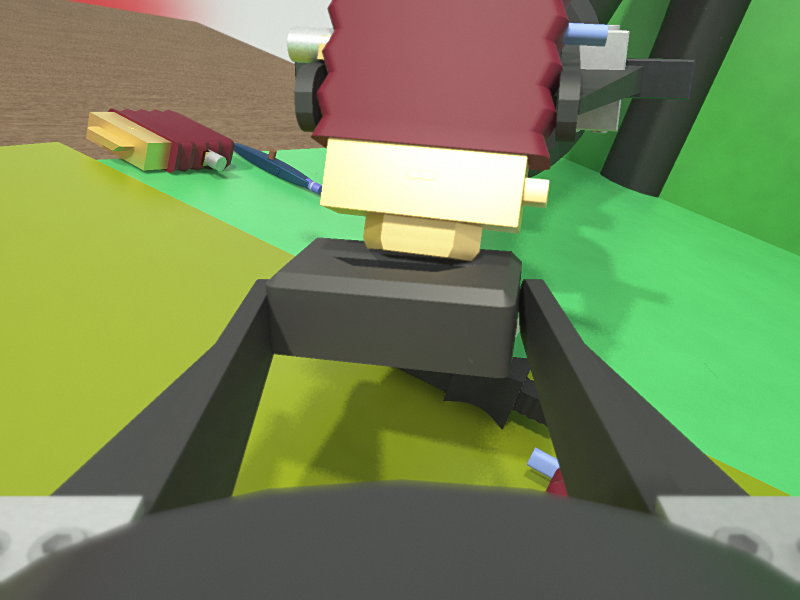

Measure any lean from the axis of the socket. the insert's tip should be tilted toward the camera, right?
no

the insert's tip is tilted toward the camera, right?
yes

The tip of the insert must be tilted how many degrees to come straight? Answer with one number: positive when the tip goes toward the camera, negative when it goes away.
-21°

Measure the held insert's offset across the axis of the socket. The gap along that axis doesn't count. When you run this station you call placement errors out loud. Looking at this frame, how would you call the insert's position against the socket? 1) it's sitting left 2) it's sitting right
2

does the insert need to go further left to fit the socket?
yes

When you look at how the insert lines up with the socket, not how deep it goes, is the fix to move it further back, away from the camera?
No

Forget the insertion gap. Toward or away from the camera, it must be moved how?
Toward the camera

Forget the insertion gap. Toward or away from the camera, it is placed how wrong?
Too far away from the camera

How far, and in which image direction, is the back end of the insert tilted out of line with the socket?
7° to the right

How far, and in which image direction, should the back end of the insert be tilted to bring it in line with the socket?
7° to the left
